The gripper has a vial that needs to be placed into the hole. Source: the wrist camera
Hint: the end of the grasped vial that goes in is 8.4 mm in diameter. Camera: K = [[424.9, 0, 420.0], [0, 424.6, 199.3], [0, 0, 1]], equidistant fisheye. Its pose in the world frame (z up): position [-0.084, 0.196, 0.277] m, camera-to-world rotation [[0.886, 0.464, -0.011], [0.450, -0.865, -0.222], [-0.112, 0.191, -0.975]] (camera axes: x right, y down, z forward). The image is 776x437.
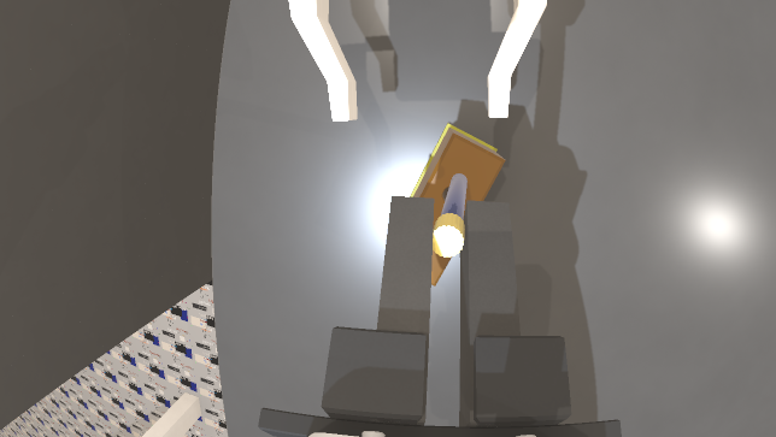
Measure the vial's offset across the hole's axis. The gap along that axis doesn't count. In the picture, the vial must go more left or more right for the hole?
More left

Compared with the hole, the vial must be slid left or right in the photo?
Left

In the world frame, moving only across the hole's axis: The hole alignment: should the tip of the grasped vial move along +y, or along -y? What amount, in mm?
-y, 11 mm

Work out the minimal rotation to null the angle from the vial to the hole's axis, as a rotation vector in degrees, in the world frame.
[-3, 6, 0]

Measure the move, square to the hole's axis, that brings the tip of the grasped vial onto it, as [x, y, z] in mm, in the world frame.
[1.9, -10.6, -0.2]

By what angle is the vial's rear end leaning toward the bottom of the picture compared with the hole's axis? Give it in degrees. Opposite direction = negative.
0

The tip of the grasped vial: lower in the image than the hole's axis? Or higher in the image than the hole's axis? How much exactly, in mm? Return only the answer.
Higher, 10 mm

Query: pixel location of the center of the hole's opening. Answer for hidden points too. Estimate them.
(452, 195)

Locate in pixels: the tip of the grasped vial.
(459, 180)

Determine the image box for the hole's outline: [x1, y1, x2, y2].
[442, 186, 461, 204]

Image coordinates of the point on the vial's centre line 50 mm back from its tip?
(454, 204)

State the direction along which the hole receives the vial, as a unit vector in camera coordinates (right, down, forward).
[0.01, -0.24, 0.97]

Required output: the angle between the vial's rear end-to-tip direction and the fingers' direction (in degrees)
37°

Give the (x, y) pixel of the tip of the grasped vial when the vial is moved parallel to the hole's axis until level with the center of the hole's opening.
(457, 177)
